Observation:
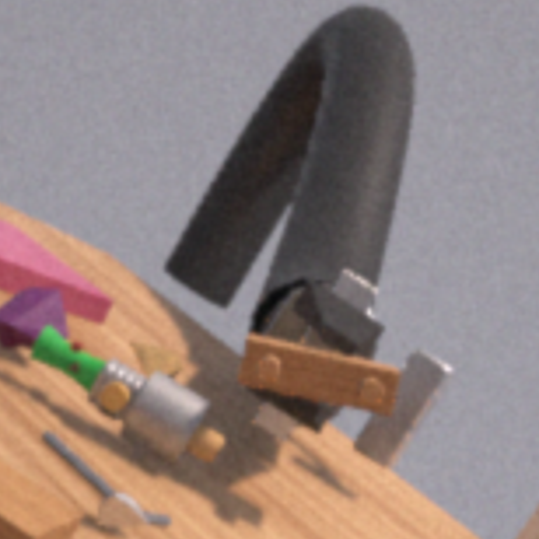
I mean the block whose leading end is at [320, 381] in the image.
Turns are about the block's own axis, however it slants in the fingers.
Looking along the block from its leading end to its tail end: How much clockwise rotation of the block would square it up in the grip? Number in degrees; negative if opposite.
19
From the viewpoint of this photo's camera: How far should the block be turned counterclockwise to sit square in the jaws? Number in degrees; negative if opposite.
-19
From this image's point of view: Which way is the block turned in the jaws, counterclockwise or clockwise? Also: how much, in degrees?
counterclockwise, 19°
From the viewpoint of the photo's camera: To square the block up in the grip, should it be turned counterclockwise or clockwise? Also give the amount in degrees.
clockwise, 19°
